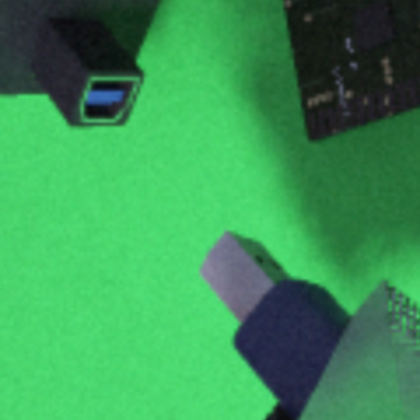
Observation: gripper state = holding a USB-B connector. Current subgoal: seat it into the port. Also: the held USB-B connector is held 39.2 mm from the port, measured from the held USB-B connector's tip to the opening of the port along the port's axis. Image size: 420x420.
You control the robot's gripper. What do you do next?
Twist the USB-B connector 22° counterclockwise, as seen from its tail end. Shift the USB-B connector 4 mm to the far side. Then slide it straight in.
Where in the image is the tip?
(226, 255)
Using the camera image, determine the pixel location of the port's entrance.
(107, 99)
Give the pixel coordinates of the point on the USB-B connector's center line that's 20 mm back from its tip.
(314, 357)
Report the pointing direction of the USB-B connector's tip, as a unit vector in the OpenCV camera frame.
[-0.61, -0.60, 0.52]
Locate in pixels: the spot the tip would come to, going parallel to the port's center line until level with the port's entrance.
(96, 88)
